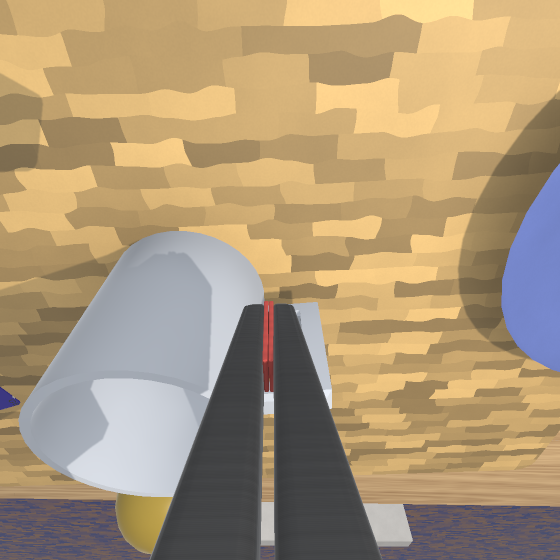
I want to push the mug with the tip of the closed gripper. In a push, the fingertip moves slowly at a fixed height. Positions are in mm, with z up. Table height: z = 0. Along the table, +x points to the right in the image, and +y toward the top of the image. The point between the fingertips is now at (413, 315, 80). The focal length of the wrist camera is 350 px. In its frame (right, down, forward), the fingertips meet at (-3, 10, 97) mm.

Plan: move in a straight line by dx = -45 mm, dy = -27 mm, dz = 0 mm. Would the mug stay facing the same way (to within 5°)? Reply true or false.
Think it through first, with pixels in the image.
The push goes from (269, 316) to (130, 381).
In the image, it goes mostly left.
The center of mass is at (188, 343). Projected to the push's height, it's at (165, 430).
The push's line passes above the center of mass.
Pushing left, above the center of mass, turns it counterclockwise.
Answer: false
